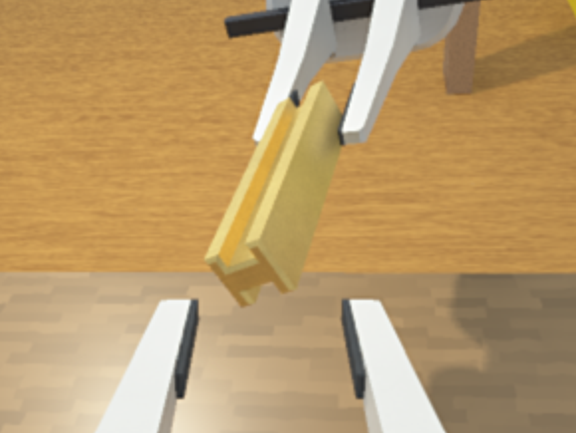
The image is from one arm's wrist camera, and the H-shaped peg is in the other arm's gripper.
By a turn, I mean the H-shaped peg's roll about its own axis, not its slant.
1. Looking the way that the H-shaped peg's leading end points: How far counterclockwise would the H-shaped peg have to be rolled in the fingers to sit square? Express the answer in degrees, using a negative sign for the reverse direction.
18.9

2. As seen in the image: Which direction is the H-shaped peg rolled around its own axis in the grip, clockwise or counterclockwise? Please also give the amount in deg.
18.9° counterclockwise

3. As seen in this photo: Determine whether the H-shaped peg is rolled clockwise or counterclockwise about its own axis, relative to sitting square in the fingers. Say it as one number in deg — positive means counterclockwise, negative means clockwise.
18.9
